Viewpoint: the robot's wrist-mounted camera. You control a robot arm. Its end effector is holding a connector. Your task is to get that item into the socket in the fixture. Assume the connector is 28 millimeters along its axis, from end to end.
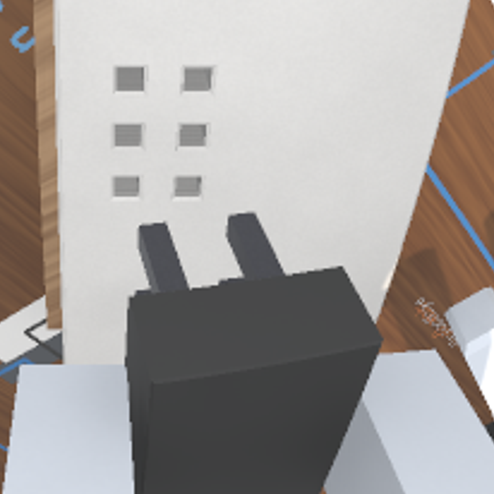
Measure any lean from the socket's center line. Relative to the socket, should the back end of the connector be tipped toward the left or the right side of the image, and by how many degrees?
Toward the left side, 9.0 degrees

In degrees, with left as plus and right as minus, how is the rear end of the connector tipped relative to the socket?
-9.0°

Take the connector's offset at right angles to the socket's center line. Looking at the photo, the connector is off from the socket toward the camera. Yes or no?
Yes

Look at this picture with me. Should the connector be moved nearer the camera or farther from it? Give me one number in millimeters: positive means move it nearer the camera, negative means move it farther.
-2 mm

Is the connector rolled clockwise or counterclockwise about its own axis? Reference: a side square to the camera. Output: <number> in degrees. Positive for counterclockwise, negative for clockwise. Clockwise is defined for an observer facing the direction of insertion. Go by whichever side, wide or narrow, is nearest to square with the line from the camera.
-17.8

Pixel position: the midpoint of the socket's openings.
(160,137)

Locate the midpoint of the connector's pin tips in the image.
(189,292)

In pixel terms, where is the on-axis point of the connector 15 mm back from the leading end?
(217,374)

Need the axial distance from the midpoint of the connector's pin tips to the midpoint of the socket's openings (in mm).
42

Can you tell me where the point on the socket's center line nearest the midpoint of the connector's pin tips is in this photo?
(180,304)

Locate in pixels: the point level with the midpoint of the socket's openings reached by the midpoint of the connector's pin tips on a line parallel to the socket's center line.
(167,127)

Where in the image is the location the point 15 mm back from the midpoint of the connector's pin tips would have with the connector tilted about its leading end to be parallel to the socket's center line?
(199,376)
